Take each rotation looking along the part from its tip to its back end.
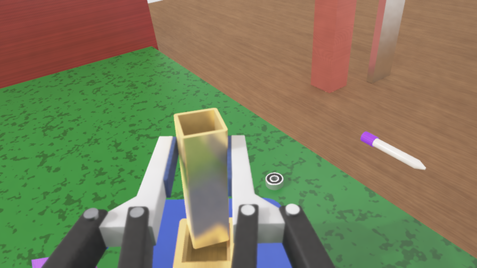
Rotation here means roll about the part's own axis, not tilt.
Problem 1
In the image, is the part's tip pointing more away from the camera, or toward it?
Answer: Away
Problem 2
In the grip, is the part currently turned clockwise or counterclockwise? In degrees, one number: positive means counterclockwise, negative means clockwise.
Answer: -16
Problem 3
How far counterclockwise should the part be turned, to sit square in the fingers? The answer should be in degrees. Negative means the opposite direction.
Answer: 16
